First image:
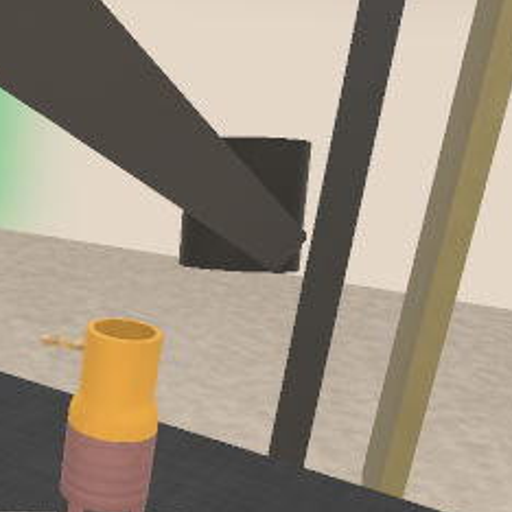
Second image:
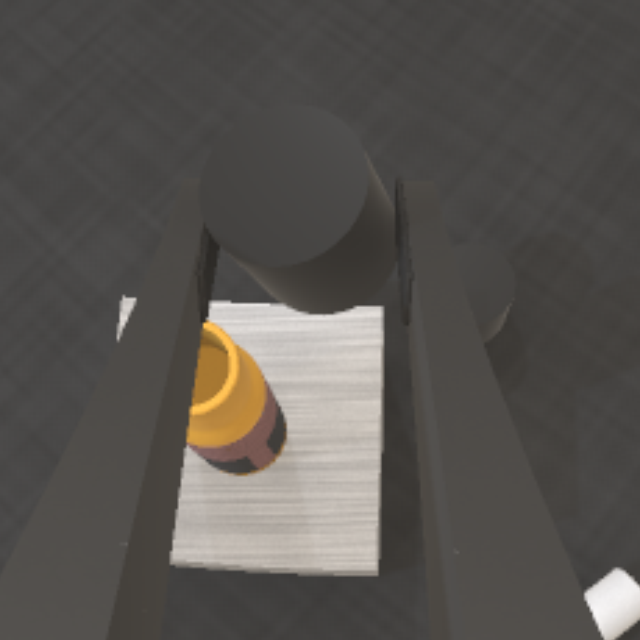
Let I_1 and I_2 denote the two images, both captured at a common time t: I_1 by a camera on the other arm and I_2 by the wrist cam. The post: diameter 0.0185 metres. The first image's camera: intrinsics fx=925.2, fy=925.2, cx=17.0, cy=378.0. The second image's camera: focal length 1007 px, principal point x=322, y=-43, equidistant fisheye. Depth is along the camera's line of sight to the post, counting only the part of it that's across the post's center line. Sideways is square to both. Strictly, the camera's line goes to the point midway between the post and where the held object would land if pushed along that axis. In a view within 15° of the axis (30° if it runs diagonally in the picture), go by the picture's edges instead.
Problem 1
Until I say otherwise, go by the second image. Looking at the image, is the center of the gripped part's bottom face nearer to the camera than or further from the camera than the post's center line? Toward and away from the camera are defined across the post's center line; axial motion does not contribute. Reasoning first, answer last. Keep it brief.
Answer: The second image: leading end at x=326, y=242, post at x=187, y=365
The first image: leading end at x=237, y=267, post at x=124, y=329
Let g be the gap along the axis, d the offset away from the second image's camera, and s the offset to the right in the second image
s ≈ 29.7 mm
In the second image it looks 2.0 mm out along the axis: 0.3 g + 0.92 d - 0.26 s = 2.0
In the first image it looks 15.6 mm out along the axis: 0.95 g + 0.19 d - 0.23 s = 15.6
Solving: g = 23.0 mm, d = 3.1 mm
Final answer: further
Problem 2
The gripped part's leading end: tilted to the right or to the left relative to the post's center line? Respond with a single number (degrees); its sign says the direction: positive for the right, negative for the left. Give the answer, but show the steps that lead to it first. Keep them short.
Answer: Leading end at x=326, y=242
20 mm back along its center line: x=292, y=197
If it were straight, that would be at x=318, y=193
The difference has a component of 24.4 px to the left
At about 6.99 px/mm, that's 24.4 / 6.99 = 3.5 mm
Its tail end leans asin(3.5 / 20) = 10° that way, so its leading end points to the right
Final answer: 10
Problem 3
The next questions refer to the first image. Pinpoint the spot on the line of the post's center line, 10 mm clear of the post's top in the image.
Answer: x=130, y=289
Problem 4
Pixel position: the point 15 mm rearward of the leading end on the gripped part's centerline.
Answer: x=244, y=194
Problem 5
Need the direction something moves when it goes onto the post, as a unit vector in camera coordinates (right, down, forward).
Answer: [-0.08, 0.93, 0.36]
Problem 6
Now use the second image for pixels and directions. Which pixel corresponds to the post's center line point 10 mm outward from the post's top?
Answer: x=176, y=351
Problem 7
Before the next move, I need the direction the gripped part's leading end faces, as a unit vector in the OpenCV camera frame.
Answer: [0.24, 0.57, 0.79]
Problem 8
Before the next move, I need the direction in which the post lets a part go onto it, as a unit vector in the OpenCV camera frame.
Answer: [0.06, 0.60, 0.80]
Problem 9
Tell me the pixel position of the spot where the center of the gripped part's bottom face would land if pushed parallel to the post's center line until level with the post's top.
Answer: x=333, y=286
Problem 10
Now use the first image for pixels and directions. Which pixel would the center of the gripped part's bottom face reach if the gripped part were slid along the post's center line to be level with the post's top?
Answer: x=219, y=370
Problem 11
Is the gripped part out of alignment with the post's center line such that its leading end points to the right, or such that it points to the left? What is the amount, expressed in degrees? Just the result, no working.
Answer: 4 deg right
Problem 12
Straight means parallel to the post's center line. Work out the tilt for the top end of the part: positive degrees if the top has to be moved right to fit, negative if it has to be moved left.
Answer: +4°
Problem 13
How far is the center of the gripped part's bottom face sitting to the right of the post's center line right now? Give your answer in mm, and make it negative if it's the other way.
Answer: 22.5
